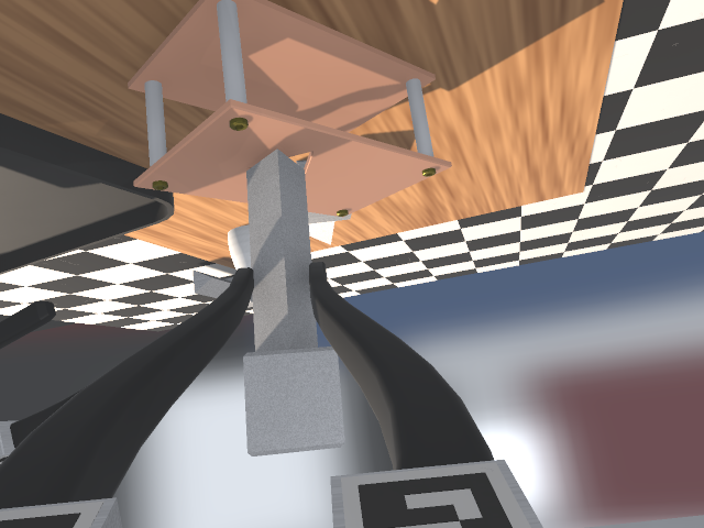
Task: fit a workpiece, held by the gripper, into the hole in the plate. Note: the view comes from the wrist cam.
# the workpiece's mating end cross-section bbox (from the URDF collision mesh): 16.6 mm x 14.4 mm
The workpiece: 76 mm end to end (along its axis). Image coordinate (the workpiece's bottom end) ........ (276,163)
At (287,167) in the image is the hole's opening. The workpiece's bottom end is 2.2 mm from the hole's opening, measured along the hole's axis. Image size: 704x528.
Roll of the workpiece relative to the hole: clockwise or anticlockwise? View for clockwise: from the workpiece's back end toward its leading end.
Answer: anticlockwise
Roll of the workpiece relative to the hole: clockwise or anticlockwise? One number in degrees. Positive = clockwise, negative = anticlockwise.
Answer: -34
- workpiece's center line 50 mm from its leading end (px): (287,342)
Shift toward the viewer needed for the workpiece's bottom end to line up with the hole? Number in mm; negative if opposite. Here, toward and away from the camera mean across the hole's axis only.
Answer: -8.5
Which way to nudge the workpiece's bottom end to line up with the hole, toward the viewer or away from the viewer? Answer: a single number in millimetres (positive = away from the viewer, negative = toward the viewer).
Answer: +8.5
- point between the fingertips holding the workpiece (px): (282,274)
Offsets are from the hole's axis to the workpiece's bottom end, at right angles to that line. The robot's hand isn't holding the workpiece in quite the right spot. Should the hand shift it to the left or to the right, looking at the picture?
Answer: It should shift it to the right.
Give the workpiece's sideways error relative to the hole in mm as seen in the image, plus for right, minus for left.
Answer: -3.2 mm
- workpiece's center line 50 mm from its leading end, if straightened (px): (297,342)
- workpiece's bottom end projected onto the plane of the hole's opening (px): (275,156)
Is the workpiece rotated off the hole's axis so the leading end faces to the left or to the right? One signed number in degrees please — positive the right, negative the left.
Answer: +3
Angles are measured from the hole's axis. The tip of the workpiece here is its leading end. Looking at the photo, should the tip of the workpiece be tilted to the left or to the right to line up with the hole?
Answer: To the left.
